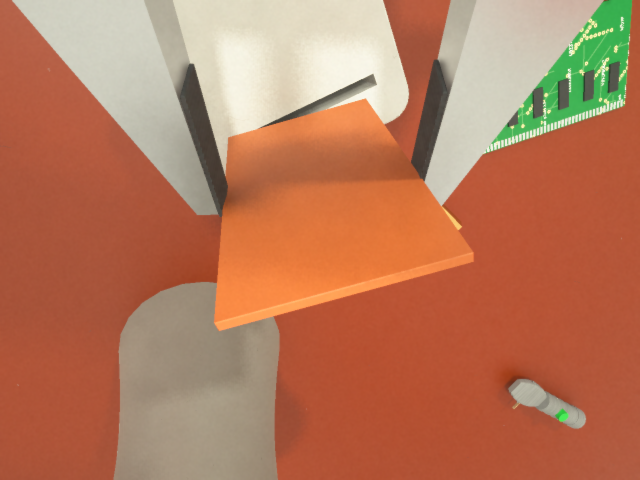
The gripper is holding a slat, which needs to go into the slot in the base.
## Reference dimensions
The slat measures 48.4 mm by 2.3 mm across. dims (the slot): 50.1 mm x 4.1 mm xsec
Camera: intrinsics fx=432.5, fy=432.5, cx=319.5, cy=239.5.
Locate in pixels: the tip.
(297, 120)
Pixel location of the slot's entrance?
(310, 110)
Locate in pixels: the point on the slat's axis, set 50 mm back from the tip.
(317, 194)
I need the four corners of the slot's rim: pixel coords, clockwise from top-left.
(242, 136), (373, 73), (377, 84), (247, 146)
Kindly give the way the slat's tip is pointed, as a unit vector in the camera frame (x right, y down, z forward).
[-0.14, -0.58, 0.80]
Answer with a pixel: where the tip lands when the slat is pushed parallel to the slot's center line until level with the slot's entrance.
(296, 119)
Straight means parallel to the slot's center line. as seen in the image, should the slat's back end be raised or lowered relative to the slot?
it should be raised.
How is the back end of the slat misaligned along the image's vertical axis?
Tilted down
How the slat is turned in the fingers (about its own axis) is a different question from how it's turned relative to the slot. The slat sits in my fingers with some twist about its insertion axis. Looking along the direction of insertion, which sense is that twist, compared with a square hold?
Counterclockwise
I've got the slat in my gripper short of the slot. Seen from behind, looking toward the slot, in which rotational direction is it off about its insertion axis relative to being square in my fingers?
Counter-clockwise
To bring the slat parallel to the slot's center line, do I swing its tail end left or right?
right
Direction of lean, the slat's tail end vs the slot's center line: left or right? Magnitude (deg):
left, 4°
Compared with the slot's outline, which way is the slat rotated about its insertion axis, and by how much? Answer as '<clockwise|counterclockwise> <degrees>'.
clockwise 7
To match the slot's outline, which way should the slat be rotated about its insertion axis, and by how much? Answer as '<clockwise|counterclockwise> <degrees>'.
counterclockwise 7
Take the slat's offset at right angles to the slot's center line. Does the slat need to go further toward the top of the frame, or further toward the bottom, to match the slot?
Further toward the top
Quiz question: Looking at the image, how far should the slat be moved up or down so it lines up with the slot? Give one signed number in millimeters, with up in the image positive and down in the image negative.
+2.8 mm
